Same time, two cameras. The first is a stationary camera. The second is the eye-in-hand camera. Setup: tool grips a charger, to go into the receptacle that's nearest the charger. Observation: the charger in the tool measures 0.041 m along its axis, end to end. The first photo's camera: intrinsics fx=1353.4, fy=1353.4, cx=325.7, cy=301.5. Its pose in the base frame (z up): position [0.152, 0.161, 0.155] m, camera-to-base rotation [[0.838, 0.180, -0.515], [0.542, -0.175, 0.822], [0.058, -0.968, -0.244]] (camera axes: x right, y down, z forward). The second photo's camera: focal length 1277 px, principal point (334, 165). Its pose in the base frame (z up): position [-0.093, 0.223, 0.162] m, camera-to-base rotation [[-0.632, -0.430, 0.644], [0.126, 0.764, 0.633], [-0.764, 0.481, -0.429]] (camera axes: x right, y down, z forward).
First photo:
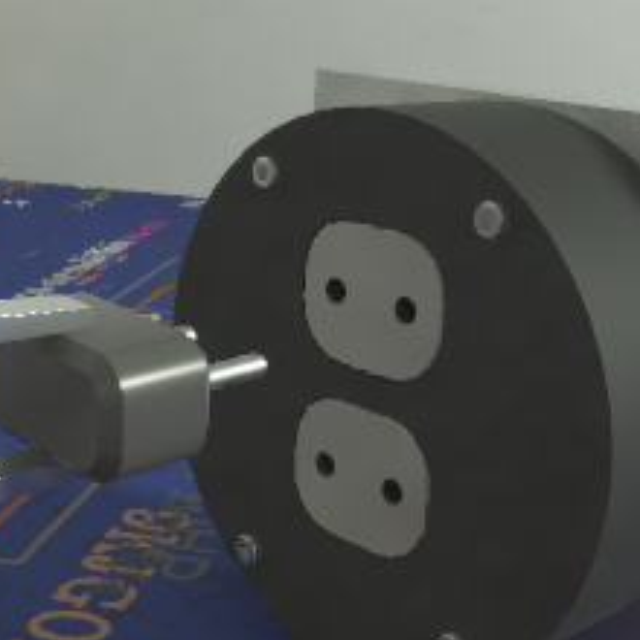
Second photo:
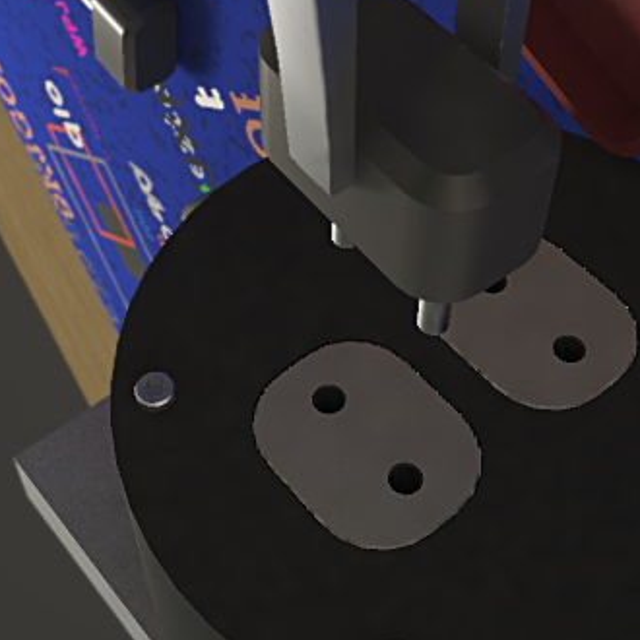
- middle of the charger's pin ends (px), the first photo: (224, 350)
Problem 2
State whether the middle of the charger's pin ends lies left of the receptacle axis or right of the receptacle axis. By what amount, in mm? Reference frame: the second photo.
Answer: right, 2.3 mm
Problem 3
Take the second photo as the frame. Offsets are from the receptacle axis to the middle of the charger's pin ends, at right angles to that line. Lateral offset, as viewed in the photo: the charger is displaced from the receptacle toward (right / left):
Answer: Right
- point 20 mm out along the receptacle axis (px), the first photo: (299, 314)
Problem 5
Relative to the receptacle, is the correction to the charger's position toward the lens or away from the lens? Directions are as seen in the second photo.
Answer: Toward the lens
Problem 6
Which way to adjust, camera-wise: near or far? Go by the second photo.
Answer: Near.
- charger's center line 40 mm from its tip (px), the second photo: (406, 74)
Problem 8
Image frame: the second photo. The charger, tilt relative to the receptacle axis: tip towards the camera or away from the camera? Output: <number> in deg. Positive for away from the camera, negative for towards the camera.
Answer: -1
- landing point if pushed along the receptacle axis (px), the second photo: (381, 423)
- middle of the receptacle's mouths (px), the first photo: (369, 300)
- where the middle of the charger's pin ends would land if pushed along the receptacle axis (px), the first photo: (370, 318)
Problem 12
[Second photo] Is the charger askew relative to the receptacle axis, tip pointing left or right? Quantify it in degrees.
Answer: left, 1°
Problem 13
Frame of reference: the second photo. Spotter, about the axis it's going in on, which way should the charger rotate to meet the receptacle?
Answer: Counterclockwise
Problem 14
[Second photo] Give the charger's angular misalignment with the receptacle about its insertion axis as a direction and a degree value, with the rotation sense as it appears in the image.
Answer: clockwise 2 deg
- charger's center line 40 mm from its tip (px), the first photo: (36, 396)
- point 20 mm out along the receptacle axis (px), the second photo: (368, 371)
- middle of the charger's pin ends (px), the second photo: (389, 280)
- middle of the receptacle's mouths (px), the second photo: (366, 438)
